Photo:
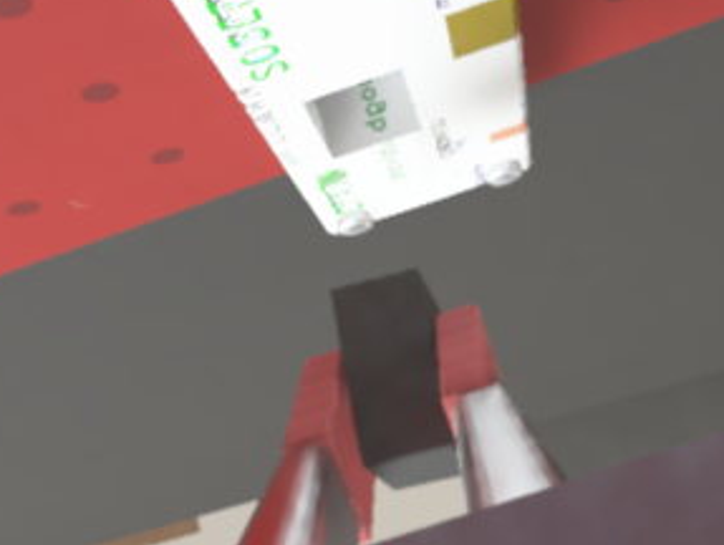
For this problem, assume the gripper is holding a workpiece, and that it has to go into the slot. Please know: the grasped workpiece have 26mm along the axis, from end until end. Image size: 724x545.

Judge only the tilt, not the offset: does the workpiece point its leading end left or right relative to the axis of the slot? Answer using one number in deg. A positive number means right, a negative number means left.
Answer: 6

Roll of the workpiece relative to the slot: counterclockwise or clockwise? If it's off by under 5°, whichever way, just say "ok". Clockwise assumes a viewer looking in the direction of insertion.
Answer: ok

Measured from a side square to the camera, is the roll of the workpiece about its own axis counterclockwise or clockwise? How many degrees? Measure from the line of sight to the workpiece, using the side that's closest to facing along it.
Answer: 8° counterclockwise

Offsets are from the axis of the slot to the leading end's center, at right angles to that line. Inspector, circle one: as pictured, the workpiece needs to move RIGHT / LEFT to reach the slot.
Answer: Right

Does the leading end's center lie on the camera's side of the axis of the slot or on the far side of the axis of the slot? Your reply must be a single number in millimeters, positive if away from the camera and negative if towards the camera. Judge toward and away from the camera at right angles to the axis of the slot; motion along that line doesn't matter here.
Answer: 3.5

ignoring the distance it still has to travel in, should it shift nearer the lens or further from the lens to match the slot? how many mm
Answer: nearer the lens, 3.5 mm

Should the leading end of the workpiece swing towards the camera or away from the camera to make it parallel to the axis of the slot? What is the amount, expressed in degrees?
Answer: 5° towards

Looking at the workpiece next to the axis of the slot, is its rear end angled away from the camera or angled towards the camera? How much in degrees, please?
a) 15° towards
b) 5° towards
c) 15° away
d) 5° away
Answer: b
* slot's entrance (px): [365, 116]
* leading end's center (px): [388, 300]
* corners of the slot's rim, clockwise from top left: [300, 102], [402, 66], [422, 129], [332, 160]
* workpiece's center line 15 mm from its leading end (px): [407, 398]
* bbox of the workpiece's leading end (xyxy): [329, 266, 441, 330]
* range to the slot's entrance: 17.2 cm
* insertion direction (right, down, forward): [-0.29, -0.93, 0.23]
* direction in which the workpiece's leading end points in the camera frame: [-0.18, -0.93, 0.31]
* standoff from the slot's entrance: 26.8 mm
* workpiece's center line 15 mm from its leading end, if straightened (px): [418, 397]
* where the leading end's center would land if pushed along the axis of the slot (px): [337, 136]
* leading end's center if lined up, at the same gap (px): [418, 283]
